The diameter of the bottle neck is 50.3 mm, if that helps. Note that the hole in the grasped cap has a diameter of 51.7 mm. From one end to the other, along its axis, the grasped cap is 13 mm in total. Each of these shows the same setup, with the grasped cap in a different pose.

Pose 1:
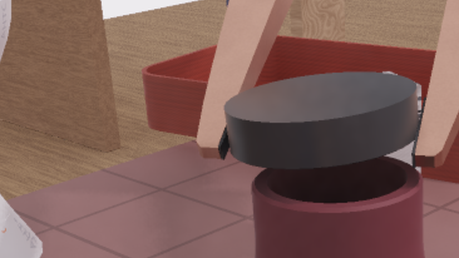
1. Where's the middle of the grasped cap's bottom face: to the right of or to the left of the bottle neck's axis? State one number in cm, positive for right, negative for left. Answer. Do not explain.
-0.32
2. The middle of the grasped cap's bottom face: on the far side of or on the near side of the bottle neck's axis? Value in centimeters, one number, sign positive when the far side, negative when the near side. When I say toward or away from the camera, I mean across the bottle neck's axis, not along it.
0.68
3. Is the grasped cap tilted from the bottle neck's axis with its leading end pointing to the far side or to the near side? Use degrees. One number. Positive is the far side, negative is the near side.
-1.1
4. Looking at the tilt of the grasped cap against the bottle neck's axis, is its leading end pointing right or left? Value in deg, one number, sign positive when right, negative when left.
3.8
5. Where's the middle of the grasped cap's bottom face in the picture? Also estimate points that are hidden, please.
(324, 139)

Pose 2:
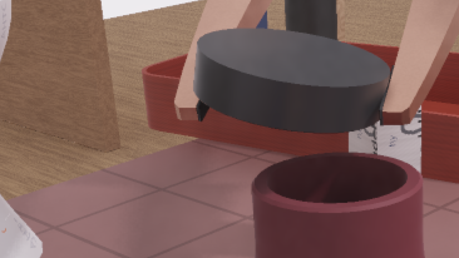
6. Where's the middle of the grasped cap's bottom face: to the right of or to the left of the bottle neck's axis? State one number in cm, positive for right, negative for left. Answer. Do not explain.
-1.32
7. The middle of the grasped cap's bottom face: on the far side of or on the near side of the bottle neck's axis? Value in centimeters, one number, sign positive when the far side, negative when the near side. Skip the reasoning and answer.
1.13
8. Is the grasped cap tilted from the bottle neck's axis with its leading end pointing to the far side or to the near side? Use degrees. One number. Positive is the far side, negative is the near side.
2.7
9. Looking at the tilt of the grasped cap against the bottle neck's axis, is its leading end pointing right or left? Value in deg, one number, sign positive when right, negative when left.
-10.9
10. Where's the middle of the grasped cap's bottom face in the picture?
(288, 99)

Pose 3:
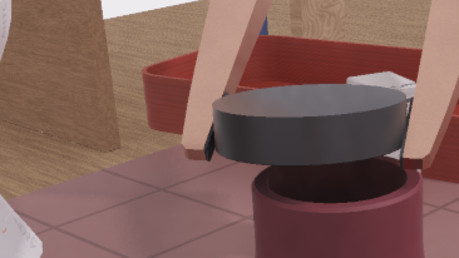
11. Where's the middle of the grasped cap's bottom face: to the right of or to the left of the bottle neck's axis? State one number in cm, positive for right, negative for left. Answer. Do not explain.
-0.72
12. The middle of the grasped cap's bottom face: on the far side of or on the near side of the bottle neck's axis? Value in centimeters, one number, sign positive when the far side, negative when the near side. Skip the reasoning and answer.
0.46
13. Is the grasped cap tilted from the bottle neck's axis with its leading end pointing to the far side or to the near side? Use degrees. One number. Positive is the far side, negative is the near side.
-5.5
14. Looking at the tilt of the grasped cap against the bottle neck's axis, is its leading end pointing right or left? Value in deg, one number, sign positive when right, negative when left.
0.0
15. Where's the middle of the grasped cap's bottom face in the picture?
(310, 144)

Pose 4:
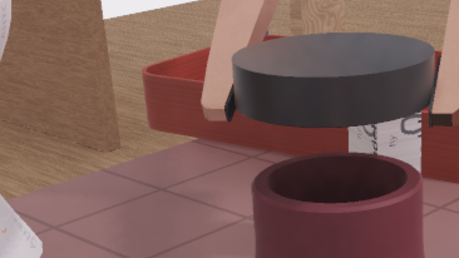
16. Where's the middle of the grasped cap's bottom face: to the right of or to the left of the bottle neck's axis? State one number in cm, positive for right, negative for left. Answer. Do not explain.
0.00
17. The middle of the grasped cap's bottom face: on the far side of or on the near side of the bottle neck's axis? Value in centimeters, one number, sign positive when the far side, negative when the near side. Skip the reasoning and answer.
0.00
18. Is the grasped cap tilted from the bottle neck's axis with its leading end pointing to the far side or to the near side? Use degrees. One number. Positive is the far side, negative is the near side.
0.0
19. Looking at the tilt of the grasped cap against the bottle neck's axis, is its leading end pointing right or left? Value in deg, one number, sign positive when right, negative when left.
0.0
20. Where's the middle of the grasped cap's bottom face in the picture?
(334, 99)

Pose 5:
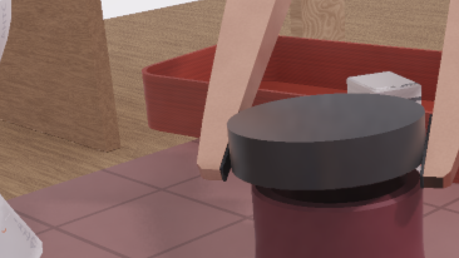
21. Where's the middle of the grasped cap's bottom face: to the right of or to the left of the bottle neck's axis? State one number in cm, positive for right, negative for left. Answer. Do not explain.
-0.23
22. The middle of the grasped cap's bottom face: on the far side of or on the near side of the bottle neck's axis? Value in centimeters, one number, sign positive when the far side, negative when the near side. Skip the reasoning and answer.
-0.21
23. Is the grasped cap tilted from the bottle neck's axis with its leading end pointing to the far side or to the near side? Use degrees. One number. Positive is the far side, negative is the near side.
-2.3
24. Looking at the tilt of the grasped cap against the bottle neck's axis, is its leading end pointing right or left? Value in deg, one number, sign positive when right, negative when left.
1.7
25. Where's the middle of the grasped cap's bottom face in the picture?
(328, 160)

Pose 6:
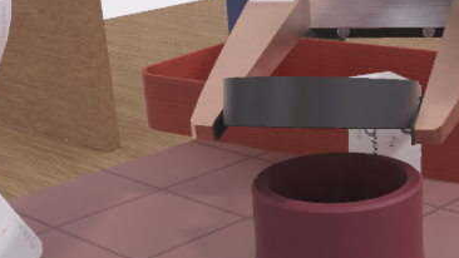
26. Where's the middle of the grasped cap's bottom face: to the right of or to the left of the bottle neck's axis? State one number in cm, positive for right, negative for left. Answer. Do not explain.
-0.43
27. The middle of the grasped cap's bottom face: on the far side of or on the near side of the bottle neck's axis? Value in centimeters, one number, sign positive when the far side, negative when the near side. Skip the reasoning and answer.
0.36
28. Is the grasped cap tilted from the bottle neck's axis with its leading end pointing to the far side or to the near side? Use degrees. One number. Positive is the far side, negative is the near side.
-15.7
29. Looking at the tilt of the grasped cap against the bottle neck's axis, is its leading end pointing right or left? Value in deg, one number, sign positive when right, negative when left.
-3.2
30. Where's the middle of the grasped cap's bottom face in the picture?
(320, 126)
